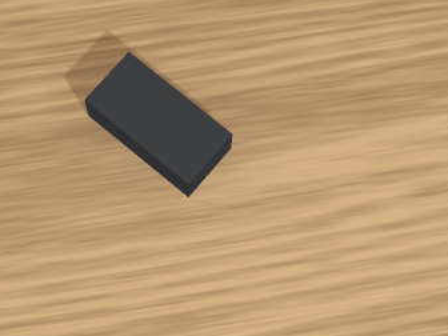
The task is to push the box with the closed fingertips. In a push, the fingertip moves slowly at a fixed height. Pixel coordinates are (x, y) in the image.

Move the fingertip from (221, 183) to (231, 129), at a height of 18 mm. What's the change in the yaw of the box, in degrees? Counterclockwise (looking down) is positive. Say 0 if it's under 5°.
19
